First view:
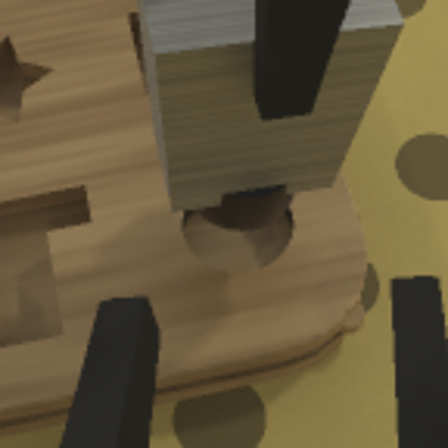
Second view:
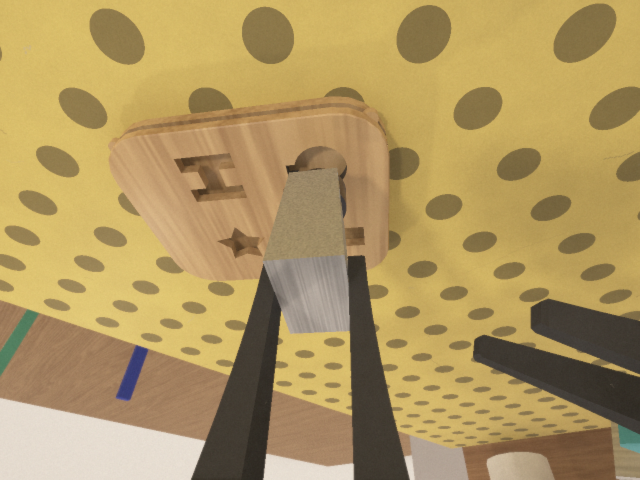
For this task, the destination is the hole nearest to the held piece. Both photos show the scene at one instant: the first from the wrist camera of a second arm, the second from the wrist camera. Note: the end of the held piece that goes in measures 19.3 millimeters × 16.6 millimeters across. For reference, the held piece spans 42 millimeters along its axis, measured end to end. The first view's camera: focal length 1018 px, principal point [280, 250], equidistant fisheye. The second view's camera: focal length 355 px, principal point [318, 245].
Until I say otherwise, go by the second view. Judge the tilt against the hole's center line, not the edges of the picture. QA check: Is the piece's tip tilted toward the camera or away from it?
The tip is tilted 4° away from the camera.
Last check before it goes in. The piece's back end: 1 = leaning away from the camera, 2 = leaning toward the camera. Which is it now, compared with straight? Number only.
2
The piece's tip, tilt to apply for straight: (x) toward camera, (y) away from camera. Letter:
x
